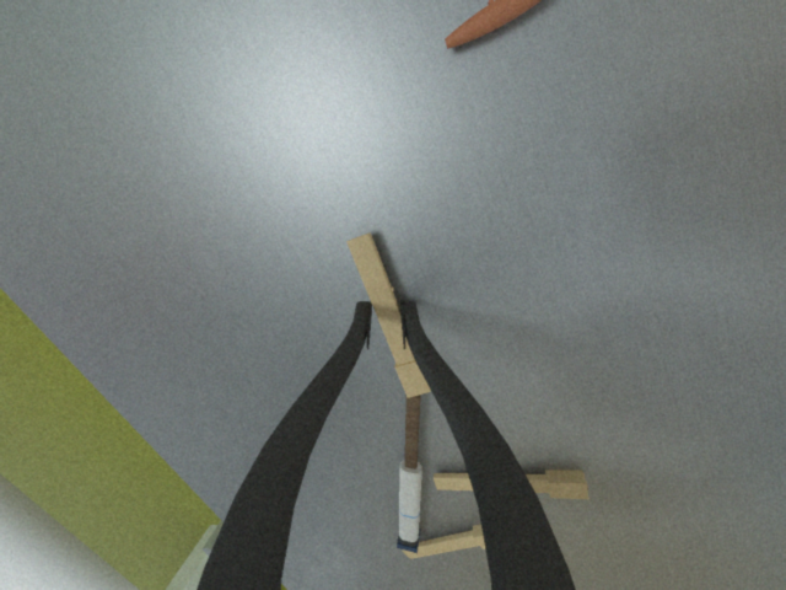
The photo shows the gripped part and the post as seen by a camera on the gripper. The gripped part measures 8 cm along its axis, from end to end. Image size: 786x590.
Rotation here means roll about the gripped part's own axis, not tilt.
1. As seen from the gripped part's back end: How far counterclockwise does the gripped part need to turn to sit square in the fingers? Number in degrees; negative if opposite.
+4
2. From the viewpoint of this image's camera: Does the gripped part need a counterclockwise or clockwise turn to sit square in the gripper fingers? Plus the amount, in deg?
Counterclockwise, 4°
